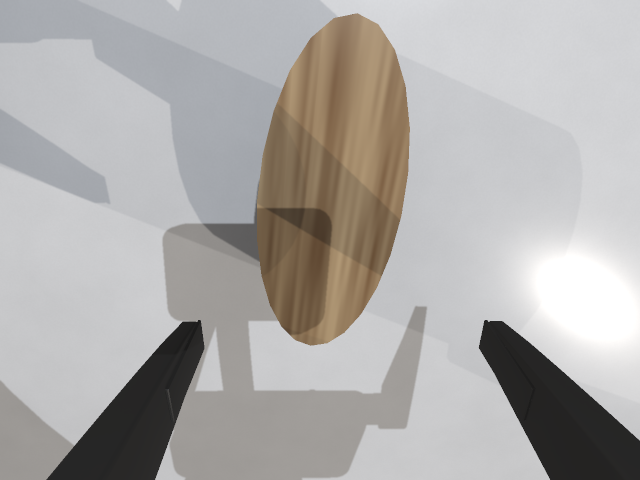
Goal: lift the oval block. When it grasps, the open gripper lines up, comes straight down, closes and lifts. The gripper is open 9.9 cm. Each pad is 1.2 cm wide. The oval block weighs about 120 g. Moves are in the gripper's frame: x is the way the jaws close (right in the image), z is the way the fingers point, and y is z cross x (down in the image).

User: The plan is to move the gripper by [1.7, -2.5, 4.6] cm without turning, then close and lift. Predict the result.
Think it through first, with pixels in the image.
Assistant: Open fingertips: [263, 223] and [487, 223]
Their height above the table: 1.1 cm
Way in: clear.
The fingers overlap it by 3.3 cm from their tips.
Width at the pads: 4.7 cm
Once gripped, the pads press on it about 5° from head-on.
Weight: about 120 g
Center of mass: [328, 190], 1.8 cm horizontally from the middle of where it's gripped
The pads can hold that.
Answer: It's held firmly, and lifts cleanly.

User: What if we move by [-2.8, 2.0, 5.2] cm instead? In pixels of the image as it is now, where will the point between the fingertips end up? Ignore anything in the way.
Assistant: [279, 302]

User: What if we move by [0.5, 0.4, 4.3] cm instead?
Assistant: [346, 283]

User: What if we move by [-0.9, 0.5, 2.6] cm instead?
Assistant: [318, 305]

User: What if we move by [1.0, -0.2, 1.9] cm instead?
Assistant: [363, 300]
